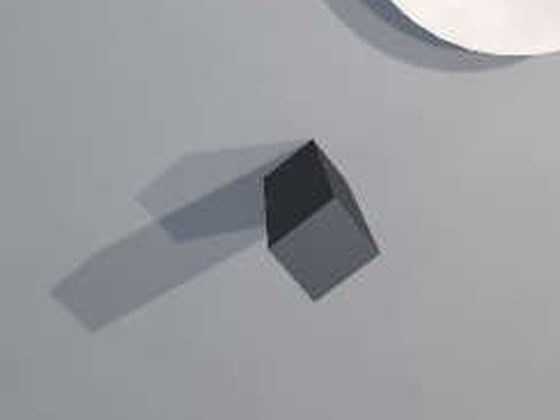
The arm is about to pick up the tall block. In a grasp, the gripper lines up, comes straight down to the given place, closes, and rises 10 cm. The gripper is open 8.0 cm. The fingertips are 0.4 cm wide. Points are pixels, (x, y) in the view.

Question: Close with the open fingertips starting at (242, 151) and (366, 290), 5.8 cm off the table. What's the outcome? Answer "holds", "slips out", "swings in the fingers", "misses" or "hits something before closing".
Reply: holds
